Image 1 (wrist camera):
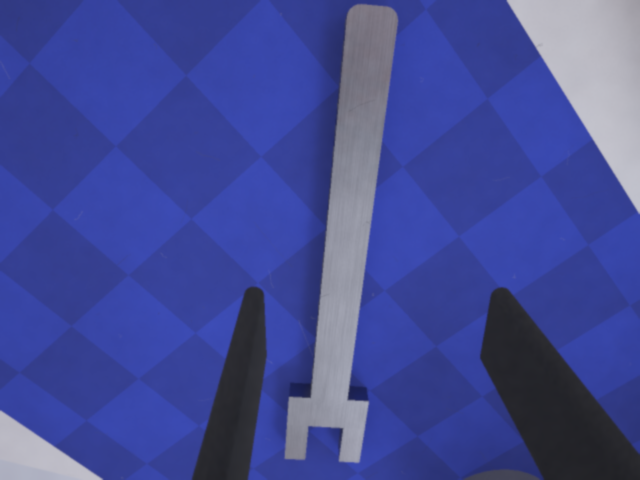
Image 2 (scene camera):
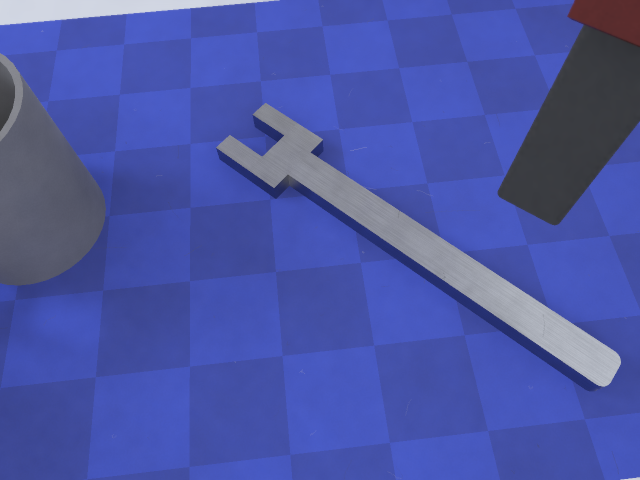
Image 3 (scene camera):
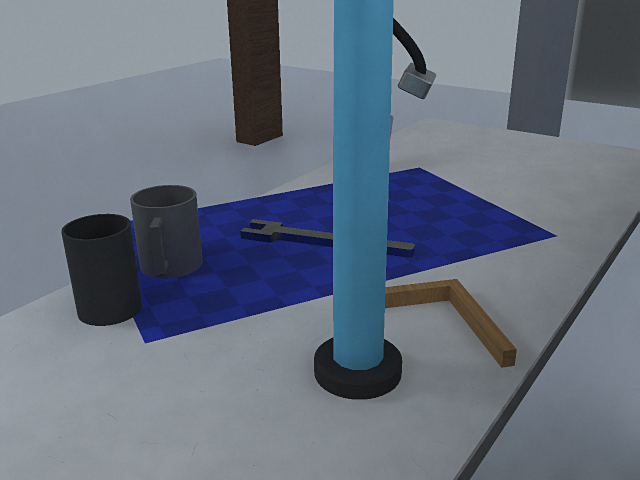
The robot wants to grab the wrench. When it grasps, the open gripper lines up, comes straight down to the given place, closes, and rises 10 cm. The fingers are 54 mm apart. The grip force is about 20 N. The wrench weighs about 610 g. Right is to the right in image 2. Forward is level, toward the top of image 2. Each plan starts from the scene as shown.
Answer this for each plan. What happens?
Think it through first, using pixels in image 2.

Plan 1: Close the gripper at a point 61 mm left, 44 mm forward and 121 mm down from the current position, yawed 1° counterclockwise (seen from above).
Open fingertips: (341, 249) and (388, 183)
Their height above the table: 6 mm
Way in: clear.
The fingers overlap it by 7 mm from their tips.
Width at the pads: 22 mm
Once gripped, the pads press on it about 5° from head-on.
Weight: about 610 g
Center of mass: (386, 227), 14 mm horizontally from the middle of where it's gripped
The pads can hold that.
Answer: It's held firmly, and lifts cleanly.

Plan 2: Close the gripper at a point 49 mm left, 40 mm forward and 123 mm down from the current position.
Open fingertips: (361, 256) and (409, 191)
Their height above the table: 4 mm
Way in: clear.
The fingers overlap it by 9 mm from their tips.
Width at the pads: 22 mm
Once gripped, the pads press on it head-on.
Weight: about 610 g
Center of mass: (386, 227), 2 mm horizontally from the middle of where it's gripped
The pads can hold that.
Answer: It's held firmly, and lifts cleanly.

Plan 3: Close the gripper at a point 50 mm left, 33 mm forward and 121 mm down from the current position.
Open fingertips: (359, 265) and (407, 198)
Their height above the table: 6 mm
Way in: clear.
The fingers overlap it by 7 mm from their tips.
Width at the pads: 22 mm
Once gripped, the pads press on it head-on.
Weight: about 610 g
Center of mass: (386, 227), 0 mm horizontally from the middle of where it's gripped
The pads can hold that.
Answer: It's held firmly, and lifts cleanly.
